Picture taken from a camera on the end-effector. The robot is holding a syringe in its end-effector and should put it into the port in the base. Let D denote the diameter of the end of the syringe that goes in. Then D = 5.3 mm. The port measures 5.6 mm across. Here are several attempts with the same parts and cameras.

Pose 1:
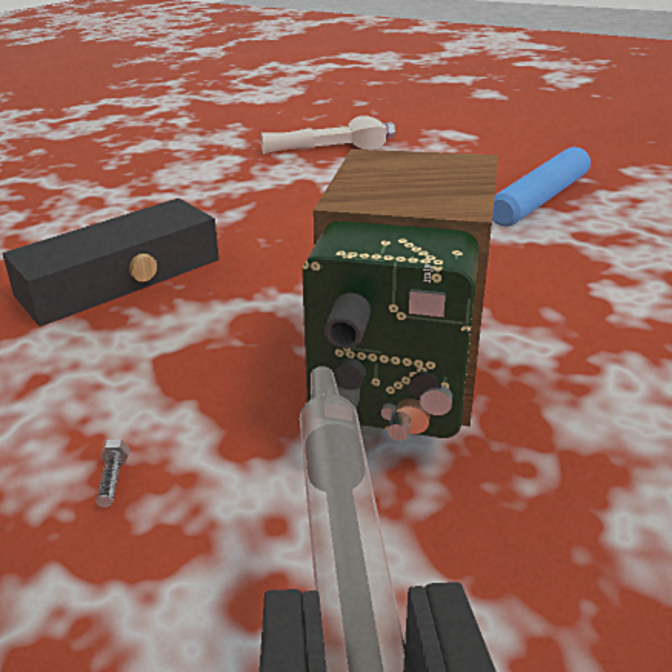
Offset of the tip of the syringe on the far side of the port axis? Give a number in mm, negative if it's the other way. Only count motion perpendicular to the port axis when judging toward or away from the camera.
-2.7
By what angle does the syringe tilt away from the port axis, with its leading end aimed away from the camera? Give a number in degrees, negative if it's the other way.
7
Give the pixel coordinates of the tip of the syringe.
x=322, y=375

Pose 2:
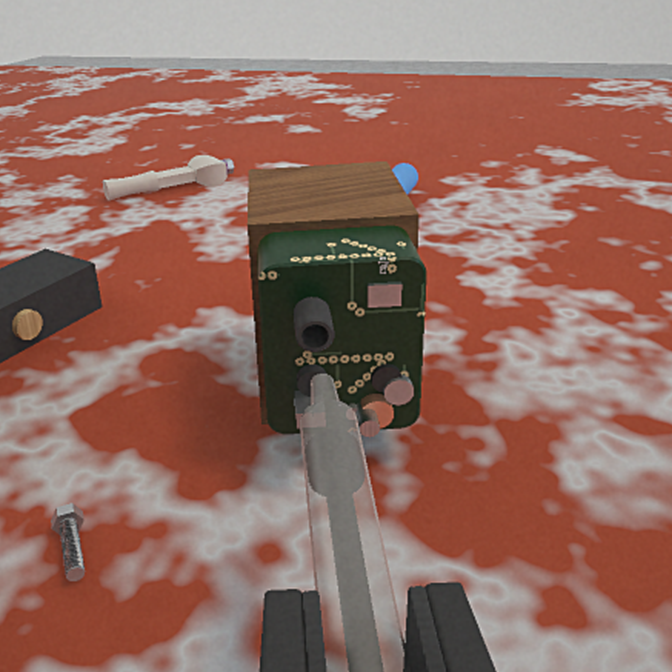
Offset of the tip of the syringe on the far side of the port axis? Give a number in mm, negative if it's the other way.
0.0
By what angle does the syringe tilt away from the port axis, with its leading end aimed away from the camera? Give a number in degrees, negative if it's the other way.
-1
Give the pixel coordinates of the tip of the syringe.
x=322, y=382

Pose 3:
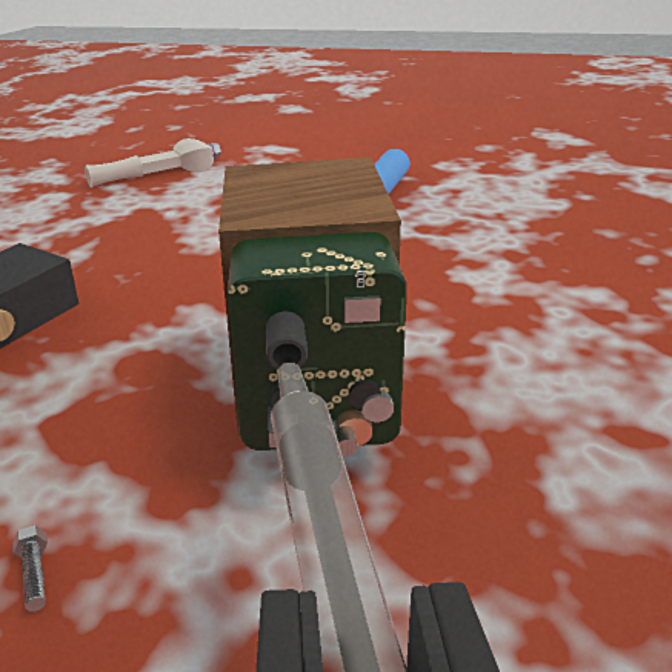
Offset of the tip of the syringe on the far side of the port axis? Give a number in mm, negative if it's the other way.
-2.0
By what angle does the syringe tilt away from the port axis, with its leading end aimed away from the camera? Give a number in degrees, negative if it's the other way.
-2
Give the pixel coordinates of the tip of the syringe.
x=289, y=371

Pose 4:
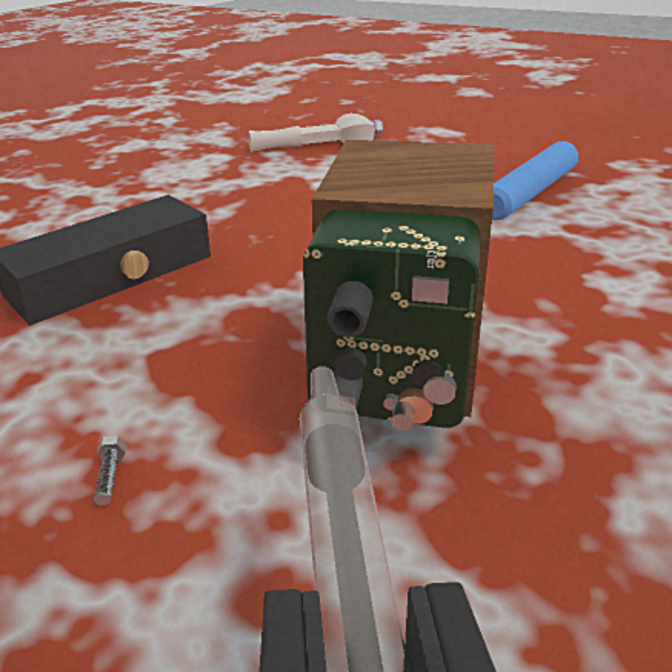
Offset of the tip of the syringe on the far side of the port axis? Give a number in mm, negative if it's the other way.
1.1
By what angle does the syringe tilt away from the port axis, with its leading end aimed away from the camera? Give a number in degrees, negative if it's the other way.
6
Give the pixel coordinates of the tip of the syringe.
x=322, y=375

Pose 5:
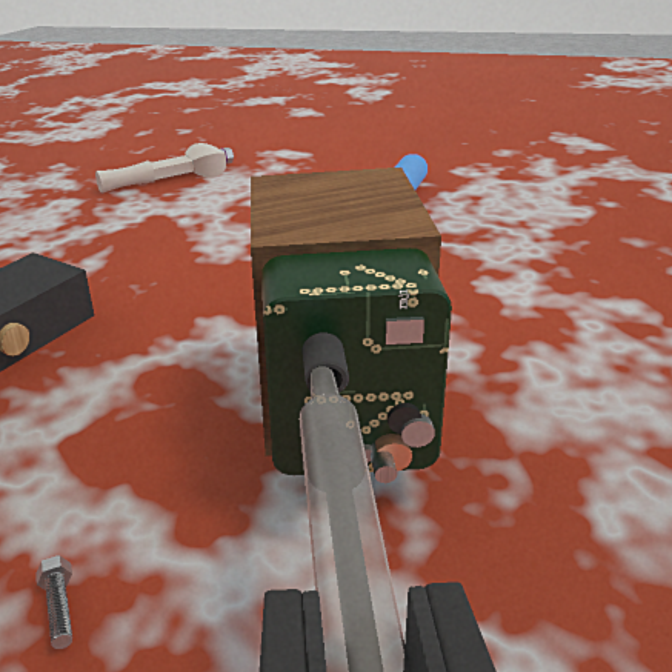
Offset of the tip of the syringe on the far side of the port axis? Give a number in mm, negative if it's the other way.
-1.3
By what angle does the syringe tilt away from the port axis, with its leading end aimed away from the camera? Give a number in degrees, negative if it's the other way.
0
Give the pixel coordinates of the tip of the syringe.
x=322, y=375

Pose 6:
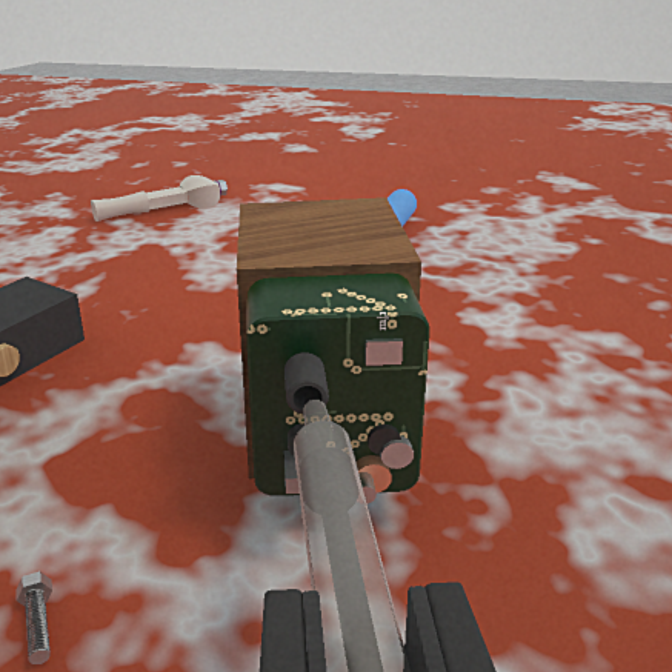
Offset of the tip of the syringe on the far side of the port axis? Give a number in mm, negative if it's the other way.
1.6
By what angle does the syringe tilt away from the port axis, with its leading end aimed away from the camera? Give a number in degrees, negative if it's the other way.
5
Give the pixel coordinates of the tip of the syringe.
x=314, y=409

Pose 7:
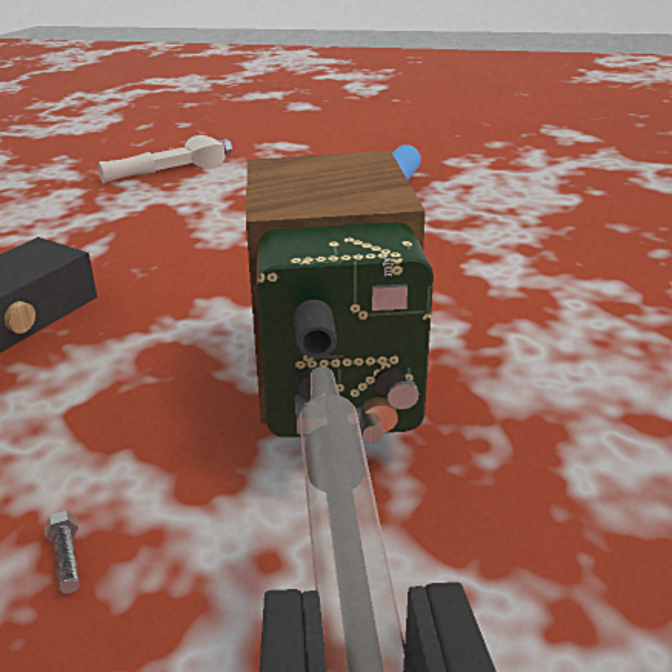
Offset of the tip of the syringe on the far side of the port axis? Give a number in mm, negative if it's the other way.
0.0
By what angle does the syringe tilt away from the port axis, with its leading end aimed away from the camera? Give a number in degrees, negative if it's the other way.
0
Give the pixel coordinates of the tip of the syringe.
x=322, y=375

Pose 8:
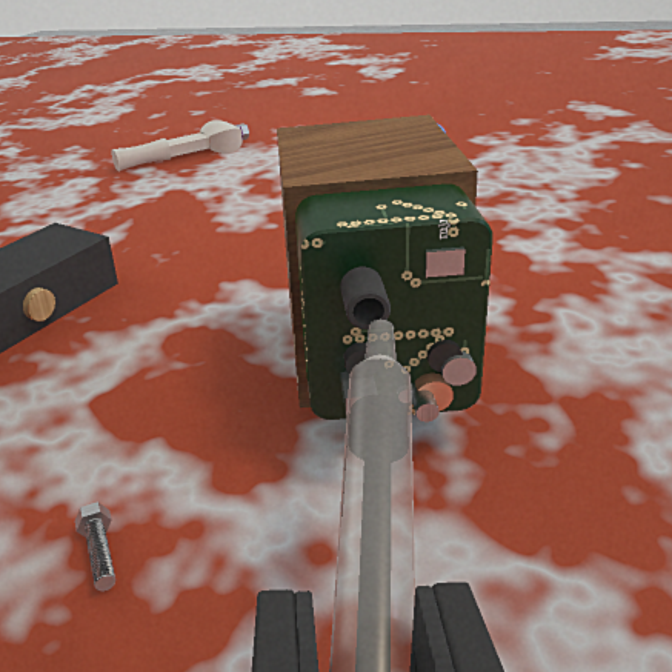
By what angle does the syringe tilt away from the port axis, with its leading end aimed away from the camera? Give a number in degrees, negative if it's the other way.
-9
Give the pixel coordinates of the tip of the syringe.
x=381, y=328
